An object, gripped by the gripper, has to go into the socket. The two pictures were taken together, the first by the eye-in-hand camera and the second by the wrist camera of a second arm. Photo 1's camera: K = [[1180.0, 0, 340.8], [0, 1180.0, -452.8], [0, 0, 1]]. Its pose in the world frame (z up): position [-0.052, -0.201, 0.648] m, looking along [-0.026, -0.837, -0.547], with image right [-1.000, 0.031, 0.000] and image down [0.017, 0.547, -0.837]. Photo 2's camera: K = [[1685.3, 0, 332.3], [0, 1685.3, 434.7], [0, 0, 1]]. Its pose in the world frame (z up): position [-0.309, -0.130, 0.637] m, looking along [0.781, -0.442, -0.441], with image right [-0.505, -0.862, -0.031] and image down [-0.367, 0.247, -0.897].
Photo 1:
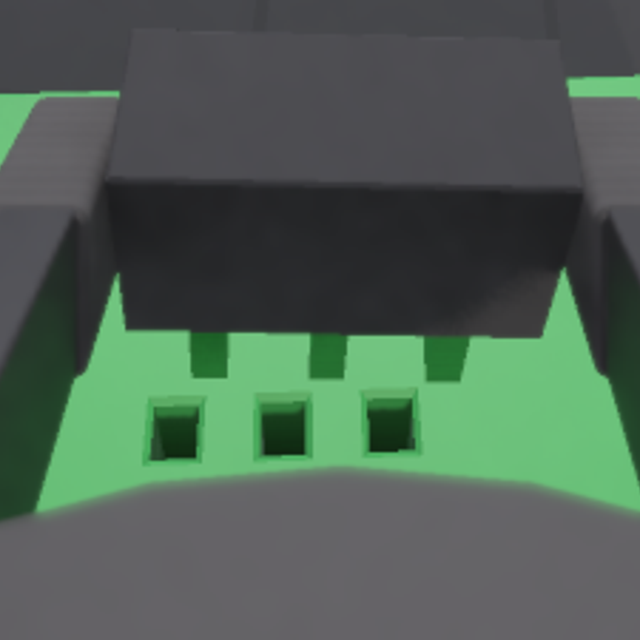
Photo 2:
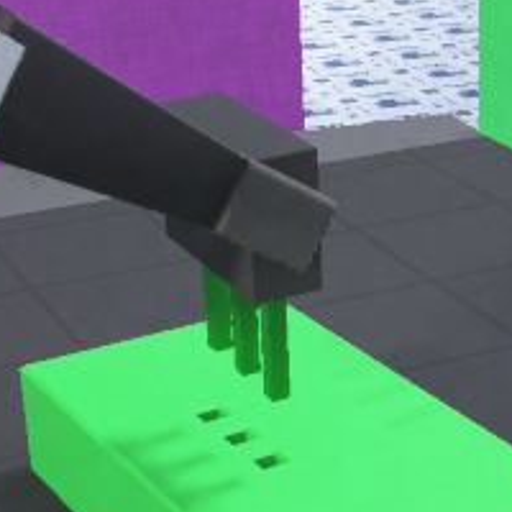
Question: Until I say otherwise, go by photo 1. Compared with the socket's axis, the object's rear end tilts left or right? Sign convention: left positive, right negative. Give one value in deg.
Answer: -2
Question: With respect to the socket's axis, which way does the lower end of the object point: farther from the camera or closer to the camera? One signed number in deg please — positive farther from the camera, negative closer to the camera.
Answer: 1
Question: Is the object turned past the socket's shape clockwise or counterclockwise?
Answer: clockwise
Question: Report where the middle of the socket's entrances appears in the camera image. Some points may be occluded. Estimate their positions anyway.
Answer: (282, 425)
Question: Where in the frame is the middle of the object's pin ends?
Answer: (326, 360)
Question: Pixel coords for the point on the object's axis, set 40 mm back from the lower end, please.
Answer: (342, 154)
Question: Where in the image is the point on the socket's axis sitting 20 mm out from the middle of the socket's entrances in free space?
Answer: (277, 341)
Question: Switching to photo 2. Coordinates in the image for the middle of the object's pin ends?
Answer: (248, 370)
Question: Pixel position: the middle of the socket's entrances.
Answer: (240, 435)
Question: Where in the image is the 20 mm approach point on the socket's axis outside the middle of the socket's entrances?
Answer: (234, 339)
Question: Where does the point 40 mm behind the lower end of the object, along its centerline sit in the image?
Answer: (235, 165)
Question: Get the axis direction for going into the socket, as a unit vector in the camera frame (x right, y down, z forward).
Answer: [0.03, 0.90, 0.44]
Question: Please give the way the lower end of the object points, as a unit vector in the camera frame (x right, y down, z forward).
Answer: [0.03, 0.88, 0.48]
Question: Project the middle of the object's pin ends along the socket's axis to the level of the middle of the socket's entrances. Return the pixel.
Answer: (252, 444)
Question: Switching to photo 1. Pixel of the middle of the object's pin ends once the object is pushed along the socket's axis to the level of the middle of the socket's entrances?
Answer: (327, 423)
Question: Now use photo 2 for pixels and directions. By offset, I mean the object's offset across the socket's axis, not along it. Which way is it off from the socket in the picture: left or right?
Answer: Right
